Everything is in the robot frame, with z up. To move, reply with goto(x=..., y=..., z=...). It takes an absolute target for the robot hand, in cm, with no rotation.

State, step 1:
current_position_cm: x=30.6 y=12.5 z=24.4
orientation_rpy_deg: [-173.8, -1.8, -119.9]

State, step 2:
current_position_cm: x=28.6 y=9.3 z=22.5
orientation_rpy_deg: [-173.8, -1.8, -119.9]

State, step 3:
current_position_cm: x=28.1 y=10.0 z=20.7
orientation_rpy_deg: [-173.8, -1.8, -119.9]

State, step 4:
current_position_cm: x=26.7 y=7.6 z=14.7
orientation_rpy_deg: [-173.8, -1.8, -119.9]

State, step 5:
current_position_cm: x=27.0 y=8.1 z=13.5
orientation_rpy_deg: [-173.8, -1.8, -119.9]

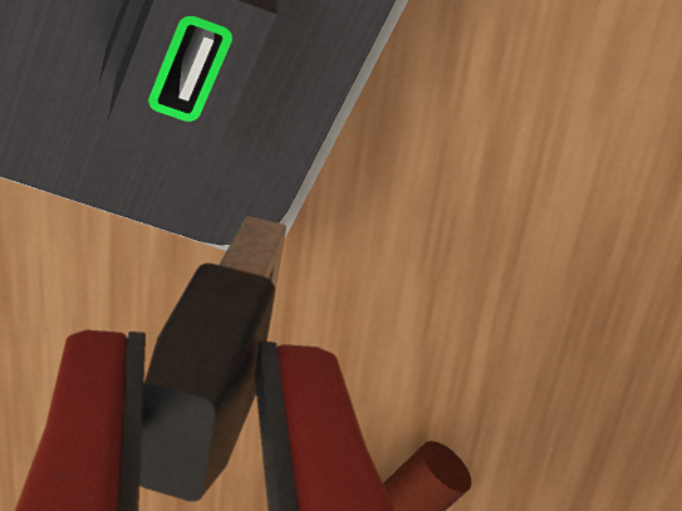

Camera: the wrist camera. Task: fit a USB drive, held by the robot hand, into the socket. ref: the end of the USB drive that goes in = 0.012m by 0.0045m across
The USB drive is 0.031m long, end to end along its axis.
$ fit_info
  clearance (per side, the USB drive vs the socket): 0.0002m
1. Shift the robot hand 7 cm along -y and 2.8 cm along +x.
goto(x=29.8, y=1.1, z=13.5)
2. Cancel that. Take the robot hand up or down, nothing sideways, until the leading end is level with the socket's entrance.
goto(x=27.0, y=8.1, z=9.5)
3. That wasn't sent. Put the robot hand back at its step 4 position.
goto(x=26.7, y=7.6, z=14.7)
